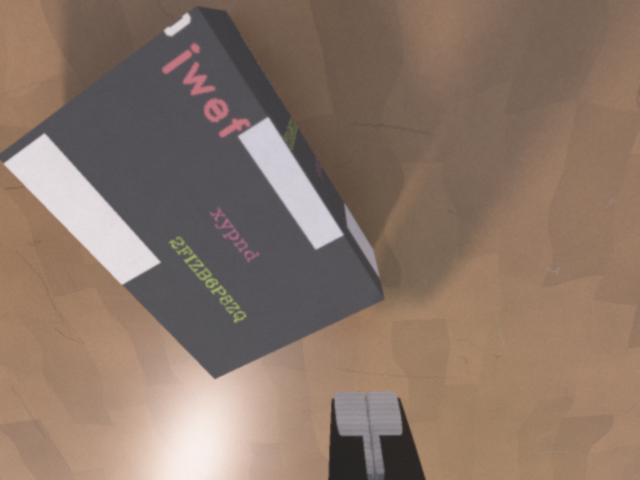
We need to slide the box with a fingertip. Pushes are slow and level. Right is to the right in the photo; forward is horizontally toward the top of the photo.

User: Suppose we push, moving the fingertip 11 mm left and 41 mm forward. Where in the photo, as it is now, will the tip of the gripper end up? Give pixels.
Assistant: (323, 270)

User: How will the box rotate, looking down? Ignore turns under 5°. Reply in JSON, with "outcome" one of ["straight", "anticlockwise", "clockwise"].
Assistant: {"outcome": "anticlockwise"}

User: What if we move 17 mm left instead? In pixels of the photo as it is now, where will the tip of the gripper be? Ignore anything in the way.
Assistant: (298, 405)

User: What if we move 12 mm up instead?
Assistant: (369, 448)
